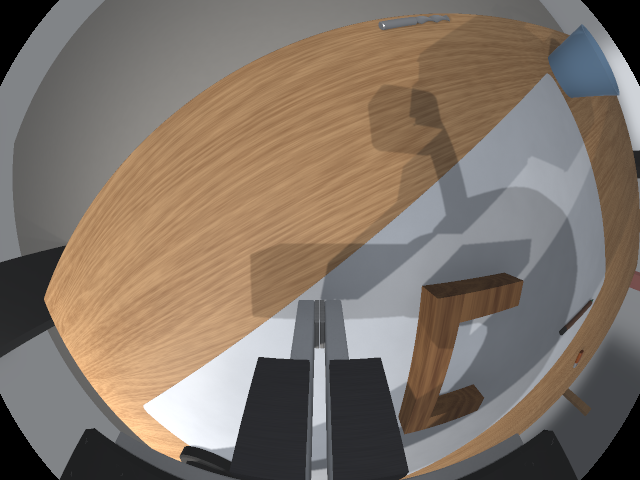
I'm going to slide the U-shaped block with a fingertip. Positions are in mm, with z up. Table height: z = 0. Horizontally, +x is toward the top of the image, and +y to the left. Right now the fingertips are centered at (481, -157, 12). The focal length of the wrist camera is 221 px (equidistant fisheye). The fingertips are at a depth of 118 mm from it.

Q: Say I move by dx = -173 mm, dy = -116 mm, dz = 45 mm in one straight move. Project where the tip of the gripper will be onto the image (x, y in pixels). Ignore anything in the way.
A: (442, 472)

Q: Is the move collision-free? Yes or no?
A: Yes
